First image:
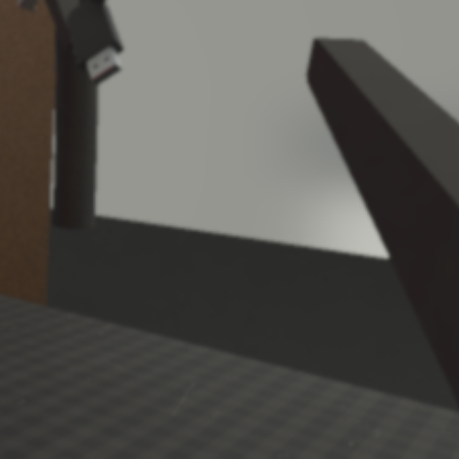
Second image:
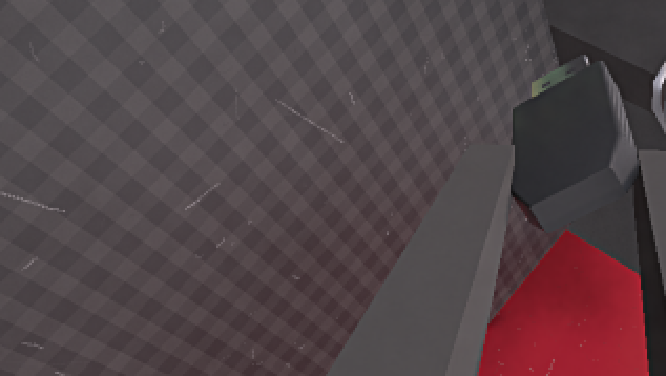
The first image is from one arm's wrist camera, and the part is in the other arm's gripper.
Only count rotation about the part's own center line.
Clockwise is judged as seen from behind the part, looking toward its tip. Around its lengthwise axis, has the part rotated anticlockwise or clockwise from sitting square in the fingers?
Anticlockwise
